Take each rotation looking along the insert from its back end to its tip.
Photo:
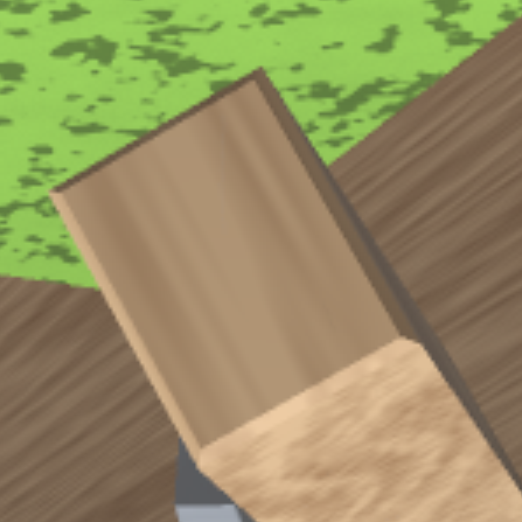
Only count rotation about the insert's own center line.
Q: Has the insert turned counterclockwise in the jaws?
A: No
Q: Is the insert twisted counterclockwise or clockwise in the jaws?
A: Clockwise
